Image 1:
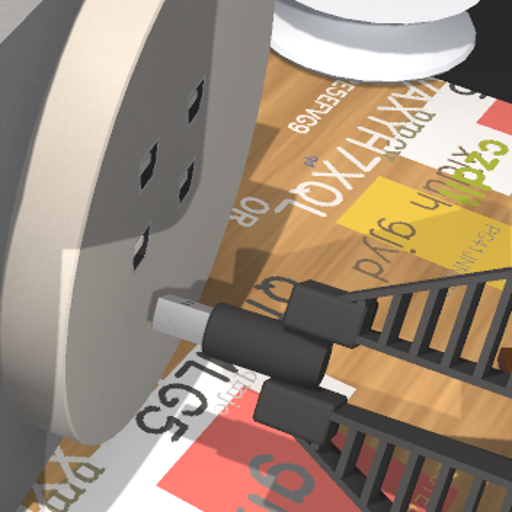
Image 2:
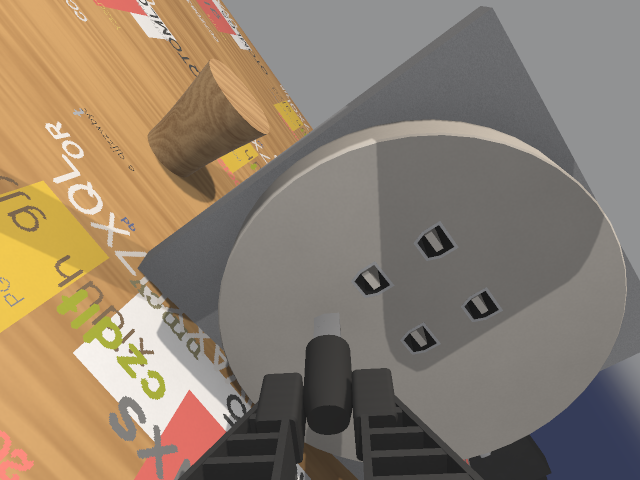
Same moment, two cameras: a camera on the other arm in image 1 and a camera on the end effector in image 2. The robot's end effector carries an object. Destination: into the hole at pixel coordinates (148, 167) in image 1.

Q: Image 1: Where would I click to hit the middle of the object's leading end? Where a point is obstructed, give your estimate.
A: (159, 311)
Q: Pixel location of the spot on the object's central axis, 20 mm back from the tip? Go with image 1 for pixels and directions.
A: (246, 339)
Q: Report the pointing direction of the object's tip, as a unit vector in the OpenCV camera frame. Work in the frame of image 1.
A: [-0.87, -0.29, 0.39]
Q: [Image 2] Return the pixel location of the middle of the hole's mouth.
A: (434, 243)
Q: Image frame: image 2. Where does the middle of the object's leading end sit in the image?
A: (327, 324)
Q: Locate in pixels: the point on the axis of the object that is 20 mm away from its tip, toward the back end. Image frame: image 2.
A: (328, 370)
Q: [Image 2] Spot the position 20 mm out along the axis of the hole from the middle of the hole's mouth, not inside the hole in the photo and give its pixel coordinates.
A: (450, 281)
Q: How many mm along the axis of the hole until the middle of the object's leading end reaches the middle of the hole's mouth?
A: 4.8 mm
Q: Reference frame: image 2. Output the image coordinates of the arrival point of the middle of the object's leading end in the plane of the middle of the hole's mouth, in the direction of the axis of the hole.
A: (327, 314)
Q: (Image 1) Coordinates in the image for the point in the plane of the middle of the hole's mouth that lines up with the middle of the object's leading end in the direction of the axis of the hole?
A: (138, 304)
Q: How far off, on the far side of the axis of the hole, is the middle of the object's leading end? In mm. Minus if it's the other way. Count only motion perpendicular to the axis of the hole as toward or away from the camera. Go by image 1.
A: 26.0
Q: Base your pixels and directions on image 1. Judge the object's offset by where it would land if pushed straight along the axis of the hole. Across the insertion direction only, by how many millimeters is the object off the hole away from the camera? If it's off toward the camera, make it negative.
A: +26.0 mm
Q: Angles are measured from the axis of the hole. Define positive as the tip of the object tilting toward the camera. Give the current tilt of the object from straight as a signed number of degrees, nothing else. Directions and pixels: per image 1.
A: -1.9
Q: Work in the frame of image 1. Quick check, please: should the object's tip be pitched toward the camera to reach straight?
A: Yes
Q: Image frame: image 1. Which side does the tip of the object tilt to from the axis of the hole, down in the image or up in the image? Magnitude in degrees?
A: 0.4° down
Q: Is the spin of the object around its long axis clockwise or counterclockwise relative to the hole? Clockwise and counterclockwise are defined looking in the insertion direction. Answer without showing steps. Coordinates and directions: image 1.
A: Clockwise
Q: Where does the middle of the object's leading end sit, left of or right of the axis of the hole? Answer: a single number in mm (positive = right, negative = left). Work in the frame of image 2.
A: -33.5
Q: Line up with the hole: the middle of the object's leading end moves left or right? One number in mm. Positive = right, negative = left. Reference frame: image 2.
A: 33.5
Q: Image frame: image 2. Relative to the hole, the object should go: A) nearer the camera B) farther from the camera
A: A
